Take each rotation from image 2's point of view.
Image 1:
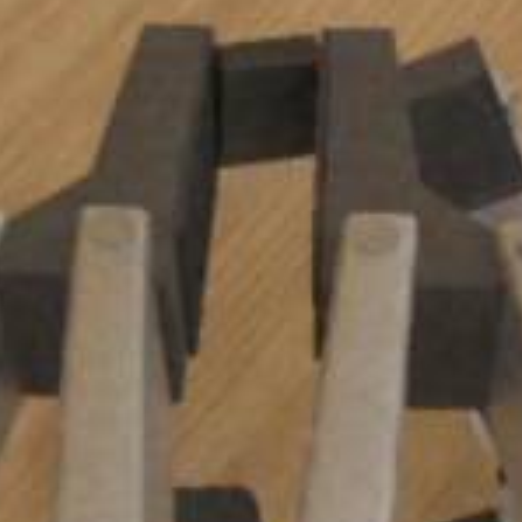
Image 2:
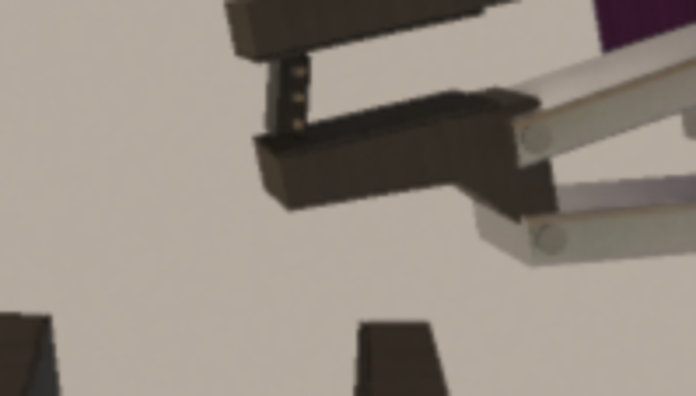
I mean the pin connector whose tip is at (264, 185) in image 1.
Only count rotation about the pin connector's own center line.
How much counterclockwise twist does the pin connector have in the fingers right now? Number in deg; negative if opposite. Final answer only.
-16
